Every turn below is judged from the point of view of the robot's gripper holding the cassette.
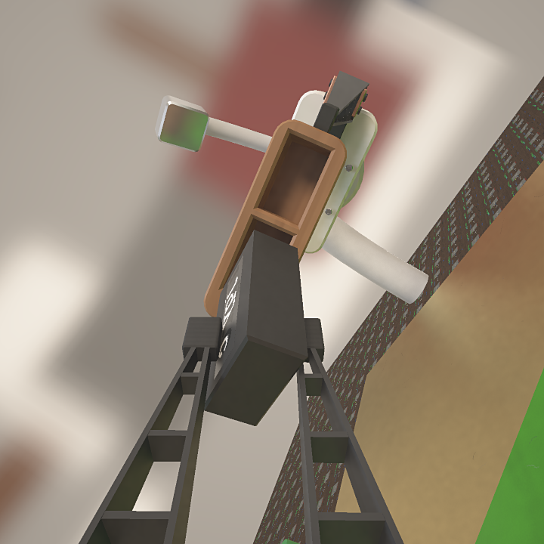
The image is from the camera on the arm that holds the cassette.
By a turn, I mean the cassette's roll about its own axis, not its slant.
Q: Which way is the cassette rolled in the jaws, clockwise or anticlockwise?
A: Clockwise
